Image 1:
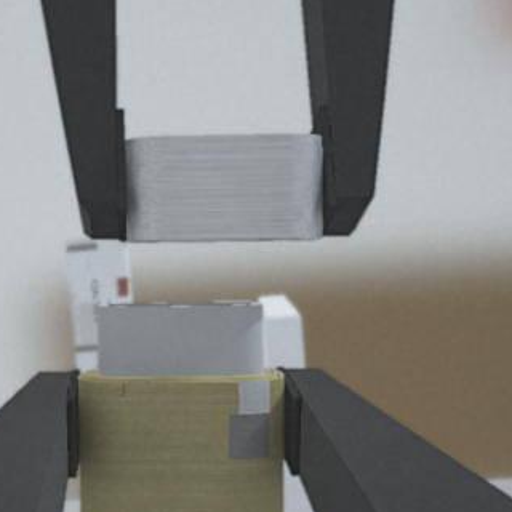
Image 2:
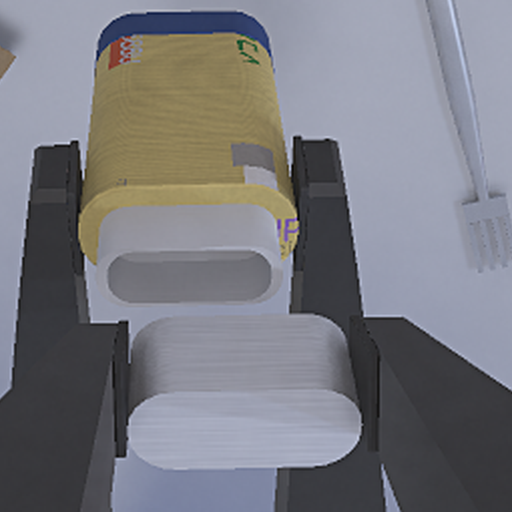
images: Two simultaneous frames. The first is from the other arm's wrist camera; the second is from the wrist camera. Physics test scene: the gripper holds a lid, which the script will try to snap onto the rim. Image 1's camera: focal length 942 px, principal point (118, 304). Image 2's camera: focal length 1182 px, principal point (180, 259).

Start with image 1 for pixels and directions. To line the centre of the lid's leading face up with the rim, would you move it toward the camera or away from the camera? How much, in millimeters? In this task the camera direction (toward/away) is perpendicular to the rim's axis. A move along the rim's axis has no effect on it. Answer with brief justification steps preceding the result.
Image 1: leading end at (223, 241), rim at (179, 304)
Image 2: leading end at (238, 352), rim at (189, 277)
Let g be the gap along the axis, d the offset away from image 1's camera, and s the offset to the right in image 1
s ≈ 7.4 mm
In image 1 it looks 10.1 mm out along the axis: 1.0 g + 0.06 d = 10.1
In image 2 it looks 11.2 mm out along the axis: 0.59 g - 0.81 d + 0.06 s = 11.2
Solving: g = 10.4 mm, d = -5.7 mm
Answer: Away, 5.7 mm
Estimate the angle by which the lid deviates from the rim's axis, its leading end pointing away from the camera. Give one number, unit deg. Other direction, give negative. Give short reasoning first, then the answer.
If it were straight, the lid would be seen about 90° from end-on
It's seen about 90° from end-on
Its back end leans 90 - 90 = 0°
Answer: 0
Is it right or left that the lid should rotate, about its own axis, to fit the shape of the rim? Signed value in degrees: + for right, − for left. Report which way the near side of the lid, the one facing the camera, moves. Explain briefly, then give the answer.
Across its leading end, its midline runs from (126, 242) to (320, 240)
Matched to the rim, that would run from (126, 242) to (320, 240)
So it's rolled about 0°
Answer: 0
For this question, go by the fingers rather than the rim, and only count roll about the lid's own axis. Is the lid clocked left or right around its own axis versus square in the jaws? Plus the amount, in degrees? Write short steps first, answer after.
Across its leading end, its midline runs from (126, 242) to (320, 240)
Square in the fingers, that would run from (126, 242) to (320, 240)
So it's rolled about 0°
Answer: 0°
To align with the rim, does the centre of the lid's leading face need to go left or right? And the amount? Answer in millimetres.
Left, 7.4 mm
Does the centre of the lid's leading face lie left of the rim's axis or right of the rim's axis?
Right
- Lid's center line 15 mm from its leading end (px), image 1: (222, 148)
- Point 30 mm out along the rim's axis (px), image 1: (177, 126)
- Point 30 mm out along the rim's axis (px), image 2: (193, 412)
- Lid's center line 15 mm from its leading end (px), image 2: (244, 422)
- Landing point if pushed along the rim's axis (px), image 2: (235, 308)
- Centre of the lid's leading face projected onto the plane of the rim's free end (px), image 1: (223, 305)
